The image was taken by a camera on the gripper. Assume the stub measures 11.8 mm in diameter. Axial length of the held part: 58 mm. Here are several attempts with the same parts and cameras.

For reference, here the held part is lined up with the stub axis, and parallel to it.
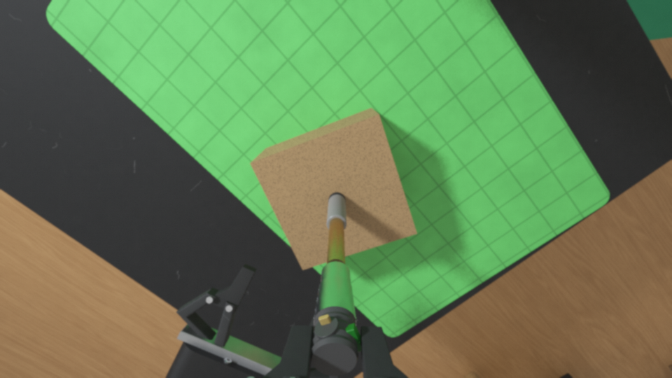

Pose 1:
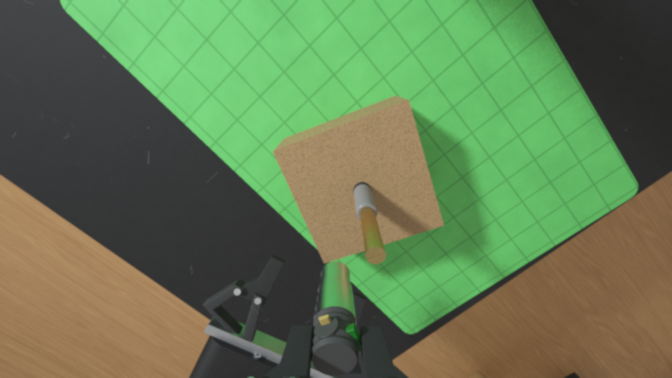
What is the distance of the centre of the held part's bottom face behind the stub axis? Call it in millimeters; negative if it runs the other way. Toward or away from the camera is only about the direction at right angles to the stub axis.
+10.0
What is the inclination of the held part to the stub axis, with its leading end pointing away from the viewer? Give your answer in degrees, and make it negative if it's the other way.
0
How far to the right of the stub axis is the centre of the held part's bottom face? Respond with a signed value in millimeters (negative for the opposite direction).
-24.6
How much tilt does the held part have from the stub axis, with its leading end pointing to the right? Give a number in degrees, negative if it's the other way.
0
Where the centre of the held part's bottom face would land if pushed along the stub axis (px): x=335, y=273

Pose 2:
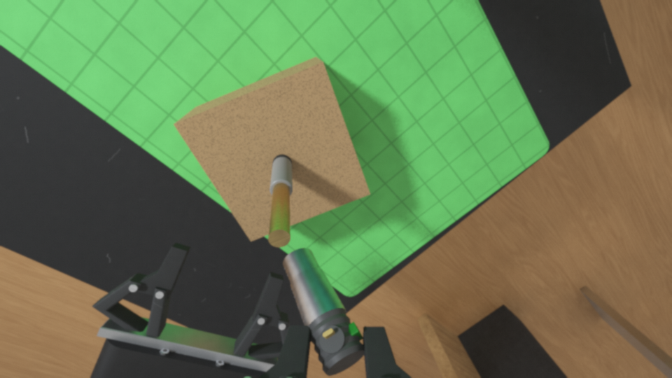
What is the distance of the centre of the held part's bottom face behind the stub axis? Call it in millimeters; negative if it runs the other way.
+11.2
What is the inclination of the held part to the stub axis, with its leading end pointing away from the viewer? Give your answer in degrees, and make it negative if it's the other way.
-14
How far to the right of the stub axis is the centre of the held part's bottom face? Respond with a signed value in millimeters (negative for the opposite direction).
+9.8
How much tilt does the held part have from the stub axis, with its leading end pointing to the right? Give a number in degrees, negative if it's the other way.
-19
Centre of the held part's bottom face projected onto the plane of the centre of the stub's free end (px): x=297, y=254

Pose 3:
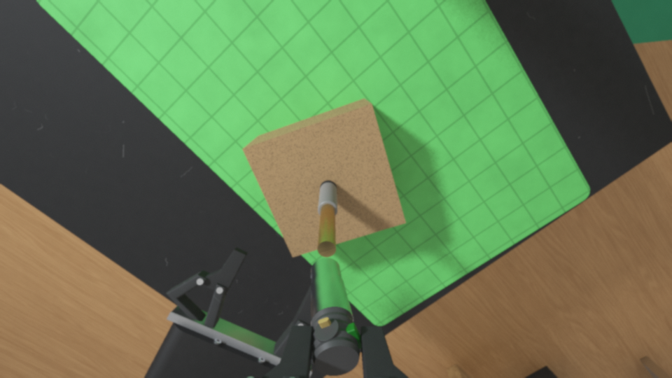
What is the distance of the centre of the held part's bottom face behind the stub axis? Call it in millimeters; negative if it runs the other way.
+4.6
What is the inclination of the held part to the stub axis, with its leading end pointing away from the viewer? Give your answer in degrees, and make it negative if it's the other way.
-3
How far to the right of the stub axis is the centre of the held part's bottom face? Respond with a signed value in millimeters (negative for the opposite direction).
-0.4
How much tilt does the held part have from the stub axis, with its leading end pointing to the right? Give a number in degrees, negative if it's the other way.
-6
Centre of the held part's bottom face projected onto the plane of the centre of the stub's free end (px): x=325, y=255

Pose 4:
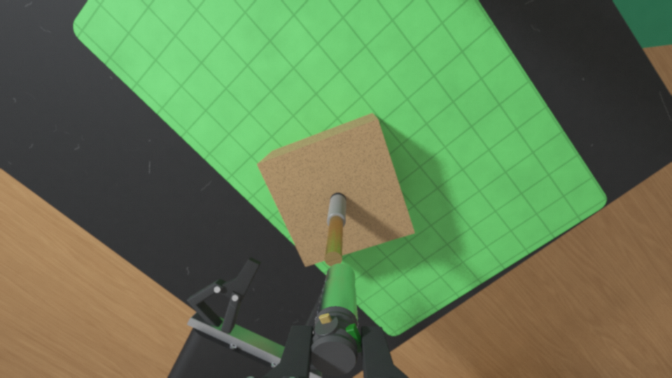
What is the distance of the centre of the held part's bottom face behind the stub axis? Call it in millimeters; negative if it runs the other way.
-2.7
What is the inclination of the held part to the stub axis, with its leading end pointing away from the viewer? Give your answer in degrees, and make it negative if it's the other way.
+1
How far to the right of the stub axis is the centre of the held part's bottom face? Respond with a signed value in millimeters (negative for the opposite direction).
+5.3
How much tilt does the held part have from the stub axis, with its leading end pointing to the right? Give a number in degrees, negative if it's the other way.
+2
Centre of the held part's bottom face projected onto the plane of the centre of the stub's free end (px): x=341, y=256

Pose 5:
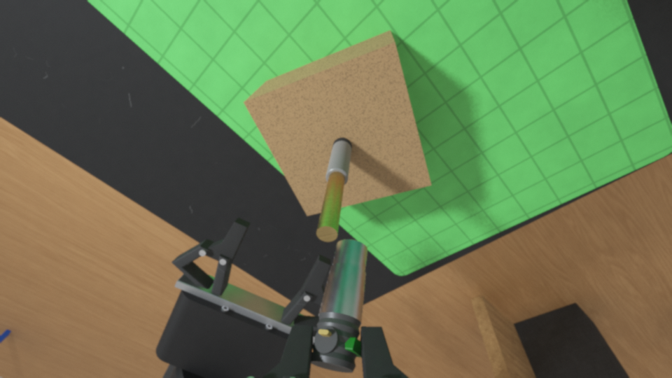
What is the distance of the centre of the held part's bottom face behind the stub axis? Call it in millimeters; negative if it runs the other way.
+3.3
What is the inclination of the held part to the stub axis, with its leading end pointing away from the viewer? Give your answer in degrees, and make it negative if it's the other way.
-16
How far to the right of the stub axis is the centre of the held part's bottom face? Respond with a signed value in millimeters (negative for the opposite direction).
+14.7
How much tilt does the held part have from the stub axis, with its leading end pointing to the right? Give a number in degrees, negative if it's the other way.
+4
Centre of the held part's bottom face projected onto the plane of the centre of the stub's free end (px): x=352, y=241

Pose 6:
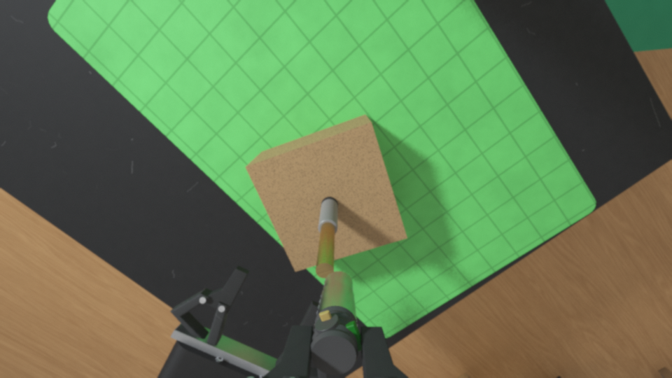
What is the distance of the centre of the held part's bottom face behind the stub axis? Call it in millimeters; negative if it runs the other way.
0.0
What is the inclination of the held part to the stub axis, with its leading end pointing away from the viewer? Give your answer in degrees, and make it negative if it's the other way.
+9
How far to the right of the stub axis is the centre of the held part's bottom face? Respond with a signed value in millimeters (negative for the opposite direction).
+9.0
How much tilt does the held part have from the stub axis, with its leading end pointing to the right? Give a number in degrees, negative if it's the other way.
+2
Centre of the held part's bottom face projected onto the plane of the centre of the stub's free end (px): x=338, y=271

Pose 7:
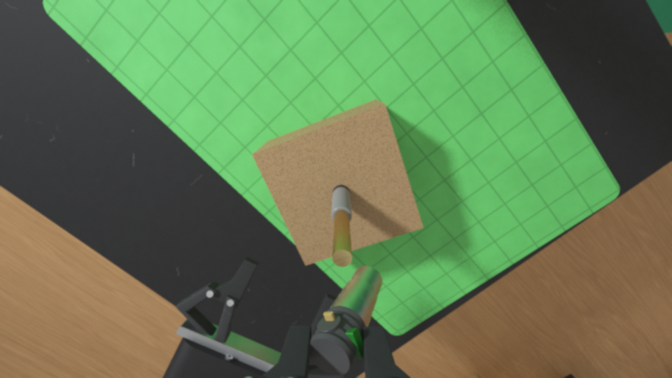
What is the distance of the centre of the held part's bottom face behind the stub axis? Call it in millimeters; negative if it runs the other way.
+12.0
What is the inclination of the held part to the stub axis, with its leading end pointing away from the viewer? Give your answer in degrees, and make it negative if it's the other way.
+3
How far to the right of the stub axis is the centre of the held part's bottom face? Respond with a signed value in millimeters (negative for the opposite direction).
+14.4
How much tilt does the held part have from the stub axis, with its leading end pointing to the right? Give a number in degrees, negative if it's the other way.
+22
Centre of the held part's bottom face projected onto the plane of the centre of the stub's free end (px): x=367, y=273
